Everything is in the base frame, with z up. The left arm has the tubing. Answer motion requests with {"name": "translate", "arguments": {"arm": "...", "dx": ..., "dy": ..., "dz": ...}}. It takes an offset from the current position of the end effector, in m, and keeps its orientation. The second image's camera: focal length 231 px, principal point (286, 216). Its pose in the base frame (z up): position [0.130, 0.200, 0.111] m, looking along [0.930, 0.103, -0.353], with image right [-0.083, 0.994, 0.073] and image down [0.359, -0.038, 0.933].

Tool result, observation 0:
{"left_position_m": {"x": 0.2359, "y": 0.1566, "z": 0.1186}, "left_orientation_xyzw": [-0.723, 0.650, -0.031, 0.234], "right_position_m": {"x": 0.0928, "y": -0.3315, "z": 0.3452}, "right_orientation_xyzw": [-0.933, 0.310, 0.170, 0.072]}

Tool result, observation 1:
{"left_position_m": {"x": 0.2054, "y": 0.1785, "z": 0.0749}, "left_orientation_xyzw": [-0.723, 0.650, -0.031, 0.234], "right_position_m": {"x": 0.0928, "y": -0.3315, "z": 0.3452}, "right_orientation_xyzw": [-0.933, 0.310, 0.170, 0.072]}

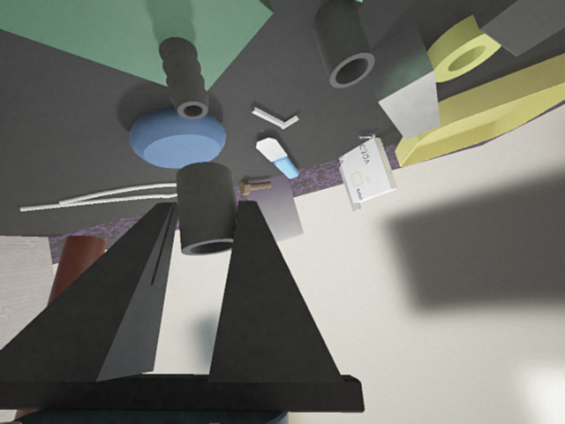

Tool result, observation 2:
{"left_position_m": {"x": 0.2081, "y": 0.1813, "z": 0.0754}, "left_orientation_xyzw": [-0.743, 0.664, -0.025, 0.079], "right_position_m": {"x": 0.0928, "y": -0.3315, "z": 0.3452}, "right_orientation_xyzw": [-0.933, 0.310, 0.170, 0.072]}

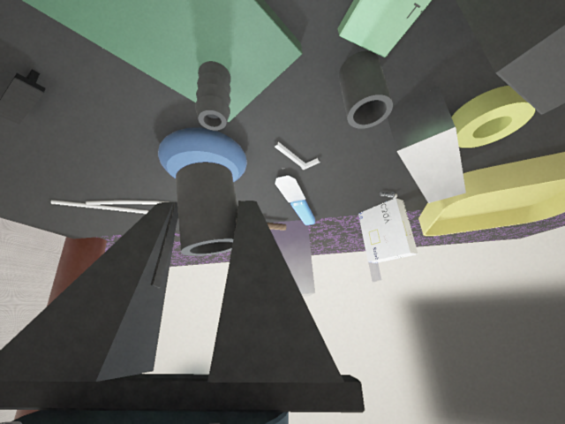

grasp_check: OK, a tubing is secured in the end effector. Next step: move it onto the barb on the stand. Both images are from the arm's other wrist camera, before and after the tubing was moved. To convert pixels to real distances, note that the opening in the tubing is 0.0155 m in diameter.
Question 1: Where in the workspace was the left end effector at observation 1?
{"x": 0.2054, "y": 0.1785, "z": 0.0749}
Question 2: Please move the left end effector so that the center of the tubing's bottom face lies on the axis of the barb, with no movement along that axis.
{"name": "translate", "arguments": {"arm": "left", "dx": 0.0009, "dy": 0.0015, "dz": 0.0000}}
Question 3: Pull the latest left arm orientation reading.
[-0.743, 0.664, -0.025, 0.079]
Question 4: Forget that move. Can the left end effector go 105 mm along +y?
{"name": "translate", "arguments": {"arm": "left", "dx": 0.0000, "dy": 0.1050, "dz": 0.0000}}
